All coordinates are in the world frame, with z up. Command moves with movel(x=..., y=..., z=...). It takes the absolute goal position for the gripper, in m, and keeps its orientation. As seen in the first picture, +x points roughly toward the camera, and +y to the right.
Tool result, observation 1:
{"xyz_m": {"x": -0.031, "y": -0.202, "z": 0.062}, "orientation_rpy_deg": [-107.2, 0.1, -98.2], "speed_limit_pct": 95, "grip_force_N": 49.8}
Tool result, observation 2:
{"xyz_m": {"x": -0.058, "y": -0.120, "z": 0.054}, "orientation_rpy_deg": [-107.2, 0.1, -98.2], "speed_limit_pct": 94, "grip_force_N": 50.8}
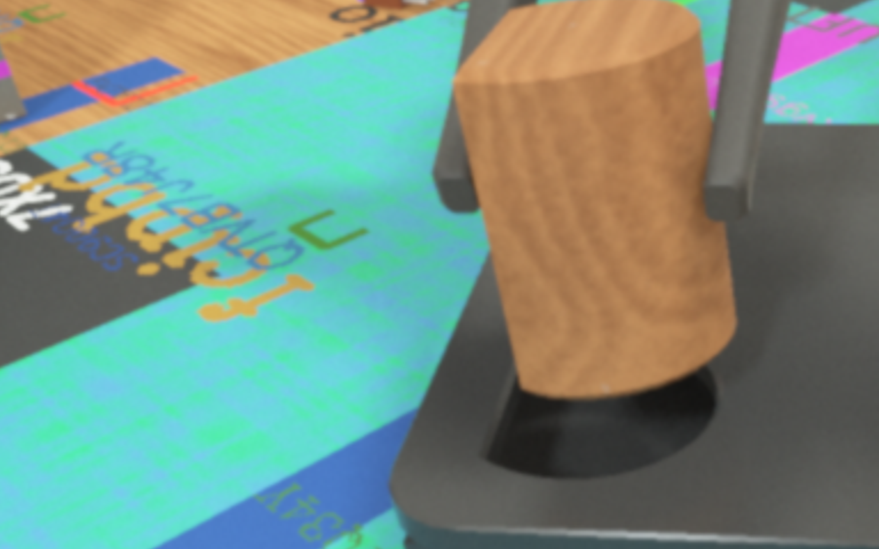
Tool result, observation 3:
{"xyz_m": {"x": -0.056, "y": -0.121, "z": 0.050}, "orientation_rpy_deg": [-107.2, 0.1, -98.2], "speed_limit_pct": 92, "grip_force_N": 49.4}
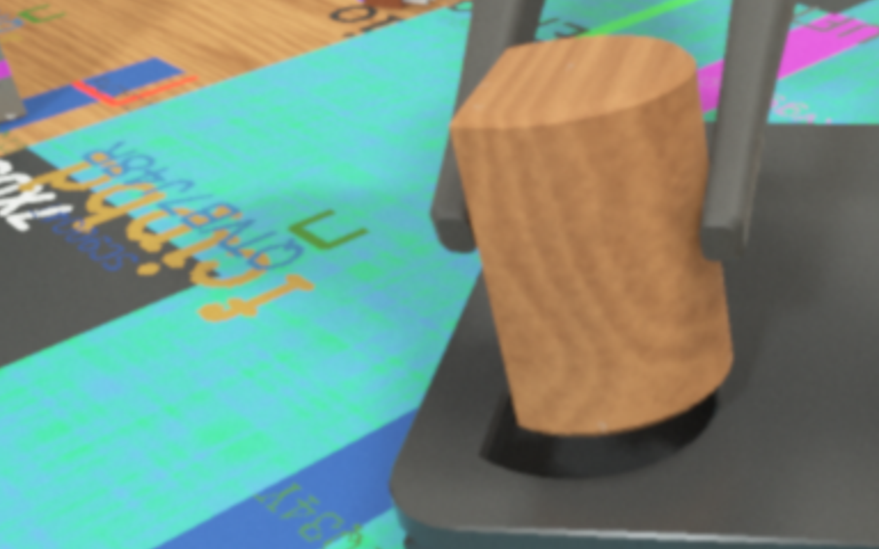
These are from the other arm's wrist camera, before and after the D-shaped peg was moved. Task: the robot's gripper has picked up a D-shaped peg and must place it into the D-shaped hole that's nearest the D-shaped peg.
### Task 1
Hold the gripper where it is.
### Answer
movel(x=-0.056, y=-0.121, z=0.050)

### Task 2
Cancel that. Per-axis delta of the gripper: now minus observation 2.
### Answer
{"x": 0.002, "y": -0.001, "z": -0.004}
